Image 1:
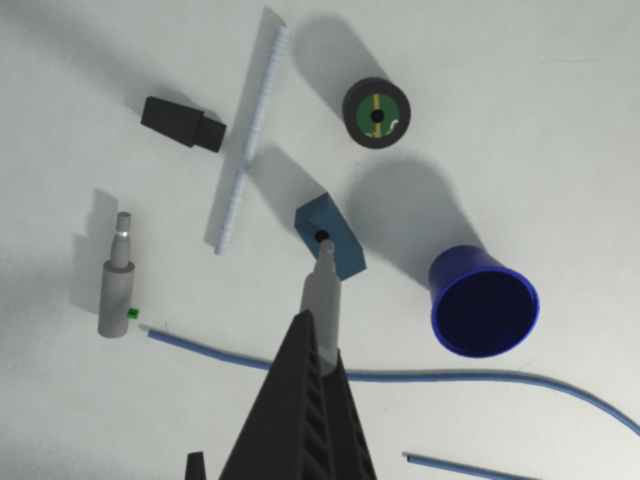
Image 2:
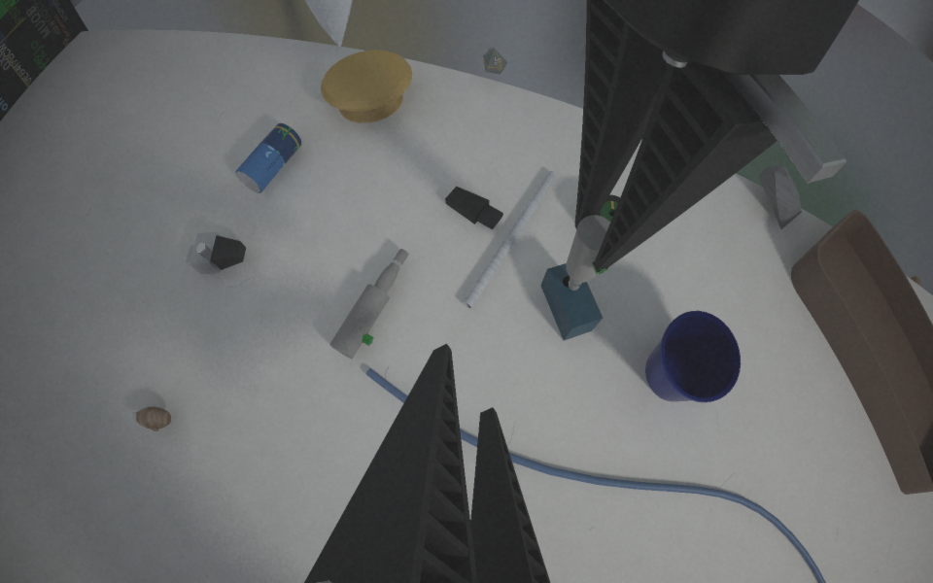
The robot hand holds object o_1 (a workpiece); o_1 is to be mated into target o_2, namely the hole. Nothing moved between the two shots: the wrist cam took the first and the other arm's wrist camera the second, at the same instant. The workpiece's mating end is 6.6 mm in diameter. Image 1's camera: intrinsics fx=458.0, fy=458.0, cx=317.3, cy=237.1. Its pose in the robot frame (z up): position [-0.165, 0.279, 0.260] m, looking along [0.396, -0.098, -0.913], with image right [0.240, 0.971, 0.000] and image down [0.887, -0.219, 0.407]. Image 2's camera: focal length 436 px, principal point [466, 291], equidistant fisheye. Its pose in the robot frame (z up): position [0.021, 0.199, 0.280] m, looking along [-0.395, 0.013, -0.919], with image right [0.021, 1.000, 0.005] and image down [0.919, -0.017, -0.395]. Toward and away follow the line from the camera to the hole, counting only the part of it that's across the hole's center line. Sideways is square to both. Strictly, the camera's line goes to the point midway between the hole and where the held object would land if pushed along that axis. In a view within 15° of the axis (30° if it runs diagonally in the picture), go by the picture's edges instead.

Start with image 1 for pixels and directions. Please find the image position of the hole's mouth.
[322, 236]
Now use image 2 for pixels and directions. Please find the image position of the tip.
[573, 284]
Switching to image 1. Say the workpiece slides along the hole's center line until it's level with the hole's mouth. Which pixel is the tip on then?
[327, 242]
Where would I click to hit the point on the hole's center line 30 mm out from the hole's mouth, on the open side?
[322, 265]
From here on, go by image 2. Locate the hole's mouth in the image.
[568, 281]
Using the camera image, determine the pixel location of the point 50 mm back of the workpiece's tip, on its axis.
[587, 252]
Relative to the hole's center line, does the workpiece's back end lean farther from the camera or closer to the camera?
closer
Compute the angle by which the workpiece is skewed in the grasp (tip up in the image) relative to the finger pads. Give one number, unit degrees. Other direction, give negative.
5
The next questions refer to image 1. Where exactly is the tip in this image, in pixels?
[327, 245]
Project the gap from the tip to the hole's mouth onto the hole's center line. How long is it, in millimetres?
3.3 mm
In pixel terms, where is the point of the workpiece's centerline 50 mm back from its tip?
[319, 316]
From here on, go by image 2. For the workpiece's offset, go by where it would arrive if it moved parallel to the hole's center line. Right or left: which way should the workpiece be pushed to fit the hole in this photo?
It should be pushed to the left.
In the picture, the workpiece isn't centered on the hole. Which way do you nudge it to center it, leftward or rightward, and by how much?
Leftward, 3.3 mm
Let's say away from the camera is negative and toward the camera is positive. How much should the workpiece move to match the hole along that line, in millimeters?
-1.9 mm
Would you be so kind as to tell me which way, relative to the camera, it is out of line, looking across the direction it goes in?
Toward the camera
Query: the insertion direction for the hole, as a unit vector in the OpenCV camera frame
[-0.01, 0.39, 0.92]
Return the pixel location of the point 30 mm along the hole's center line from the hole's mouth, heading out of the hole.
[581, 257]
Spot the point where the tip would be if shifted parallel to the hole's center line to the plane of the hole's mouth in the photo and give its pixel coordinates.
[572, 287]
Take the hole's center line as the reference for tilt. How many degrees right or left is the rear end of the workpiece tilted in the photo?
2° left.
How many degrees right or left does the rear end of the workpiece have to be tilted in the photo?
2° right.
